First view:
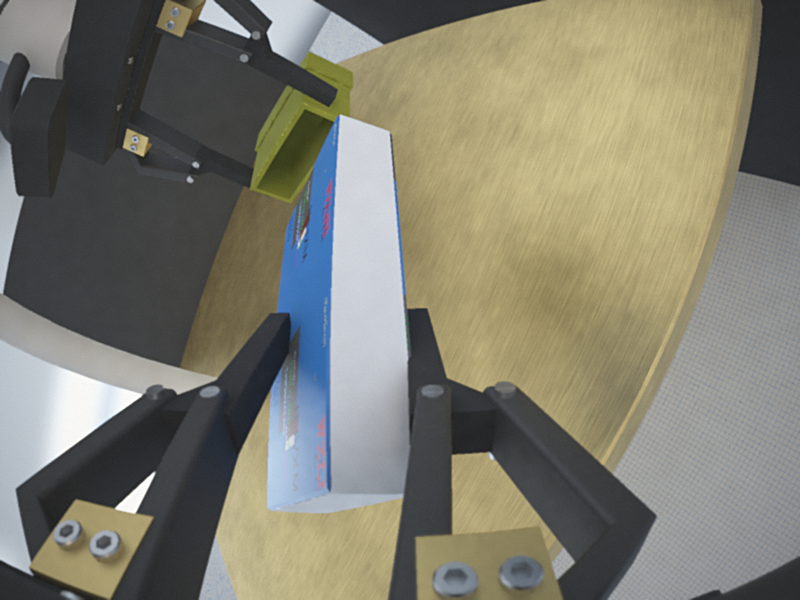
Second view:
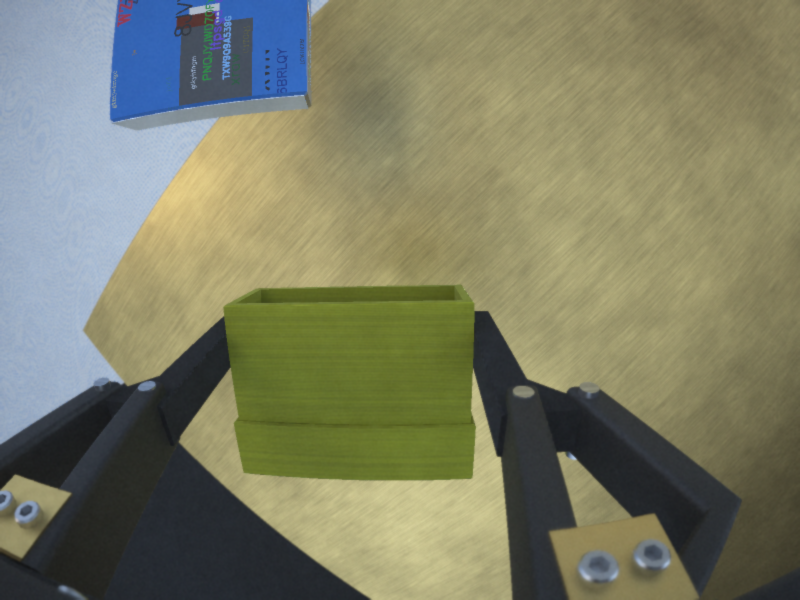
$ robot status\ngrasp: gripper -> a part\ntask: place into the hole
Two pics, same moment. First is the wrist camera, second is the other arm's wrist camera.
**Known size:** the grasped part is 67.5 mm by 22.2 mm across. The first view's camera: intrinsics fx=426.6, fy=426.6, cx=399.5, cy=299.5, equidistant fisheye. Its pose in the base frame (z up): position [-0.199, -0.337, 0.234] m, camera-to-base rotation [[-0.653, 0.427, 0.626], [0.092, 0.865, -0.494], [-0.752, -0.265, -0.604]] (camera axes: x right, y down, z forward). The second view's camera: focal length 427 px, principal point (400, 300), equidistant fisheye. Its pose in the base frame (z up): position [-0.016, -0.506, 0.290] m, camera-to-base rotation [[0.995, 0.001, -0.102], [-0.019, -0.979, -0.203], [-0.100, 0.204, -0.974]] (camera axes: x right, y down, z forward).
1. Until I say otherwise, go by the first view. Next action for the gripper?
Turn the part 9 deg clockwise, as seen from its tail end. Shift the part 19.4 mm left and 41.8 mm away from the camera. Then slide it straight in.
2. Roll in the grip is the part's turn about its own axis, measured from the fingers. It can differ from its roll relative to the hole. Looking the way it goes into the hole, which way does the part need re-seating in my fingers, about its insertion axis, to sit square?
Counterclockwise
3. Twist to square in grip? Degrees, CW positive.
-29°
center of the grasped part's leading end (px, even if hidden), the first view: (333, 183)
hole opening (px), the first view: (295, 158)
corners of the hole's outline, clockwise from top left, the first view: (304, 108), (342, 125), (289, 199), (255, 188)
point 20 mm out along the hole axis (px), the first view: (293, 181)
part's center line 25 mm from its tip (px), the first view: (330, 226)
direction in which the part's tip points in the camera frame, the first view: [-0.06, -0.85, 0.52]
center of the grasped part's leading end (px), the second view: (211, 112)
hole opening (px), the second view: (350, 294)
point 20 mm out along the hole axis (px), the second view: (347, 231)
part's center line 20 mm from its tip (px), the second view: (211, 57)
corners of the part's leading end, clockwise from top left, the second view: (112, 123), (305, 95), (310, 108), (137, 130)
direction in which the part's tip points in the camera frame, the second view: [0.03, 0.97, 0.24]
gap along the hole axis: 62.9 mm
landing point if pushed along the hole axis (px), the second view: (218, 296)
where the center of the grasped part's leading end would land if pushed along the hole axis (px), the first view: (335, 102)
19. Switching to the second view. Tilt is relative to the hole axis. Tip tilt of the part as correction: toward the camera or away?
As correction, the tip should be tilted 2° toward the camera.
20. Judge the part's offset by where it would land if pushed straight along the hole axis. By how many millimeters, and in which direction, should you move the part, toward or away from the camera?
14.1 mm toward the camera
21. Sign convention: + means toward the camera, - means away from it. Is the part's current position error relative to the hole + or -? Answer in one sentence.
The error is -.
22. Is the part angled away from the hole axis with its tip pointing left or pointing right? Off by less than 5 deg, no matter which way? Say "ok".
ok
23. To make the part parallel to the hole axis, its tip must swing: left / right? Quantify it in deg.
1 deg left
